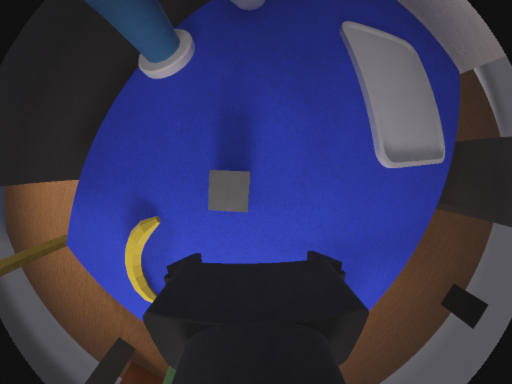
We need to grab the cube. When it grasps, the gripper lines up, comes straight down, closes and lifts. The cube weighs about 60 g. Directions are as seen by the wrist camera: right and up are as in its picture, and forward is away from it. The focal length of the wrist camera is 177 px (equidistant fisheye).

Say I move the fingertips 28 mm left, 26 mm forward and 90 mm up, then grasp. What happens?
It's held firmly, and lifts cleanly.
